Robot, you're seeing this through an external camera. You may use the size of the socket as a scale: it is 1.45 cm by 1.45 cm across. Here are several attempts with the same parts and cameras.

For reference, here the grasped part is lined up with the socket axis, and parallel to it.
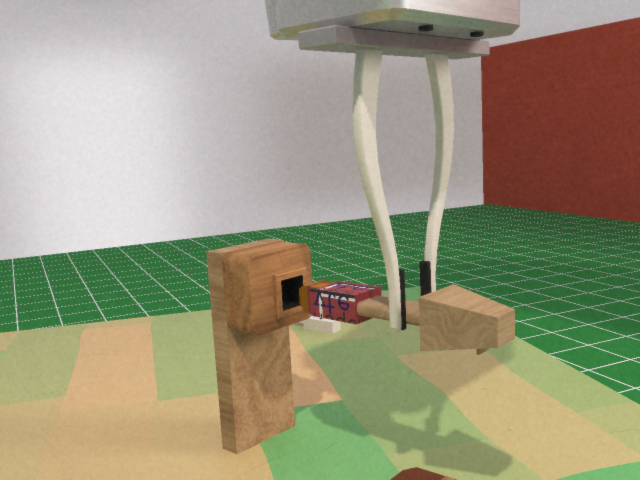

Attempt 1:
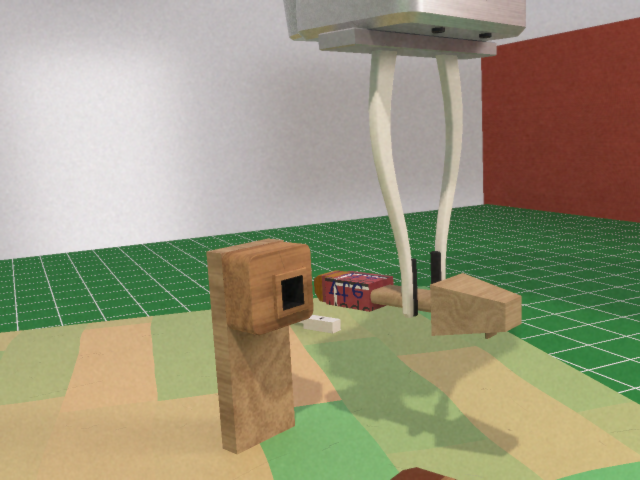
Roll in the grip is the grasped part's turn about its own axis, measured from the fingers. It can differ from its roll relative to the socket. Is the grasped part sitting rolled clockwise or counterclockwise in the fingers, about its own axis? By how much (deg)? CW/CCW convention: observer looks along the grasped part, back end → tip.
0.0 degrees
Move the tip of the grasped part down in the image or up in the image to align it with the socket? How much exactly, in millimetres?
down, 5.9 mm
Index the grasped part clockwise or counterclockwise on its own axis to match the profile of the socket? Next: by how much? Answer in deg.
0.0 degrees
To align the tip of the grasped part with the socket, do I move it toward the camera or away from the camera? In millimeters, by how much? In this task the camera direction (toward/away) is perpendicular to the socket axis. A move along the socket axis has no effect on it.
toward, 14.8 mm

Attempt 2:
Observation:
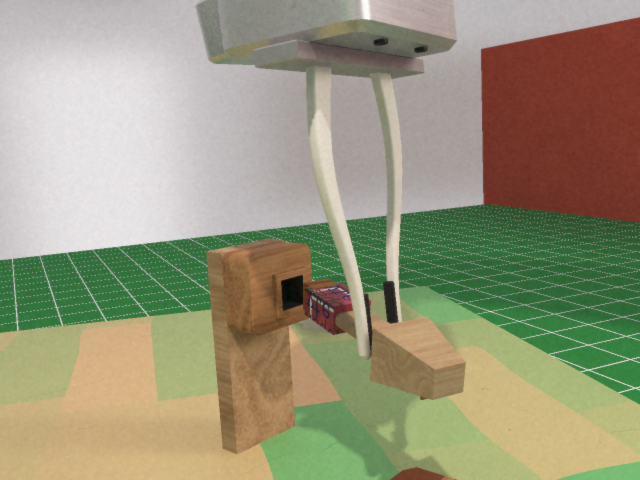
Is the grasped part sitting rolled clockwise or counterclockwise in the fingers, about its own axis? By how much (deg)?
counterclockwise, 3.6 degrees
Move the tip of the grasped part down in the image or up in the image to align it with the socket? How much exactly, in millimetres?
down, 2.6 mm
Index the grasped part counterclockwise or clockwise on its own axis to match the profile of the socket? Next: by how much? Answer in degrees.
0.0 degrees
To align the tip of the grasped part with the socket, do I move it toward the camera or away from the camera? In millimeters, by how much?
toward, 0.8 mm

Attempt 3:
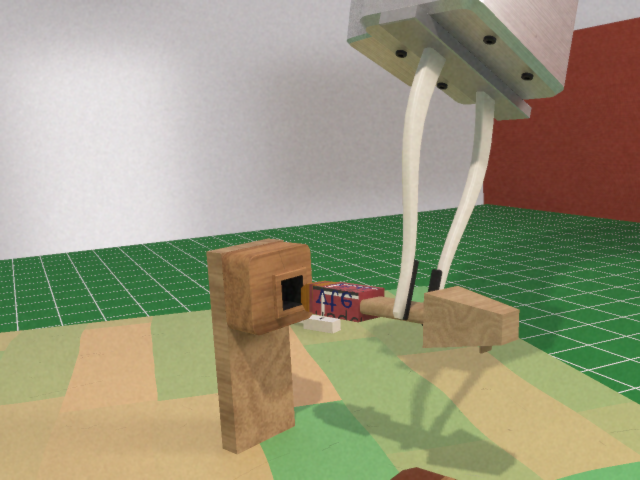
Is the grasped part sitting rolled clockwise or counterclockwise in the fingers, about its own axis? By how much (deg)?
counterclockwise, 17.8 degrees
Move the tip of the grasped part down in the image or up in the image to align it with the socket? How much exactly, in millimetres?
down, 0.2 mm
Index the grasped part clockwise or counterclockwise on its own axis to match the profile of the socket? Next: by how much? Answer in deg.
counterclockwise, 5.4 degrees
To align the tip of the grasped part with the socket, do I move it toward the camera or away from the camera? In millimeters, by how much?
toward, 0.2 mm

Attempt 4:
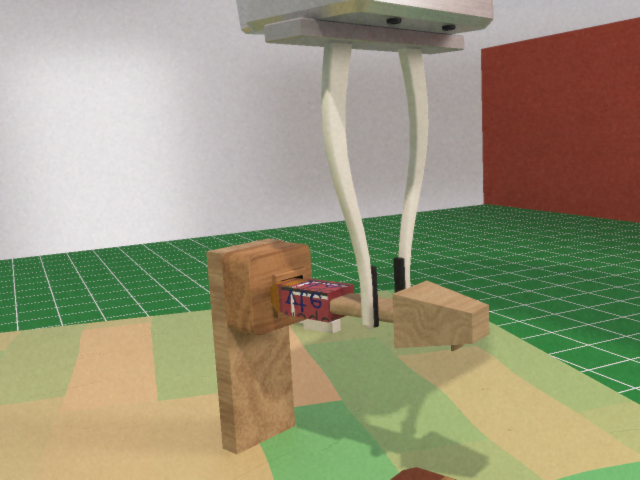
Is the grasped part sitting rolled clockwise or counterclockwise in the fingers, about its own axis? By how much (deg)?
0.0 degrees
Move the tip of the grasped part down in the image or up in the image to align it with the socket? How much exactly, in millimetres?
up, 1.5 mm
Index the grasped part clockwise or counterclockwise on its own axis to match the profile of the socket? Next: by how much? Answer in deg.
0.0 degrees
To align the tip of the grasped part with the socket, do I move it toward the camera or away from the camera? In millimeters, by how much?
away, 12.6 mm

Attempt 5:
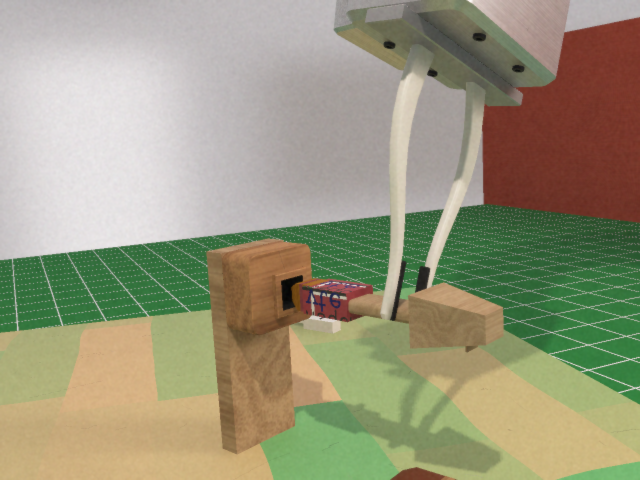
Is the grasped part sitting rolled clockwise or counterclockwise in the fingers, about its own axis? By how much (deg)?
counterclockwise, 18.7 degrees
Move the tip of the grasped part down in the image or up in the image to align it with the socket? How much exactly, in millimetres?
down, 0.3 mm
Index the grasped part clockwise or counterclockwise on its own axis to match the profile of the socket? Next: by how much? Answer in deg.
0.0 degrees
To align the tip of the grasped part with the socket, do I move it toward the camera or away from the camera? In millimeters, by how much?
away, 0.1 mm
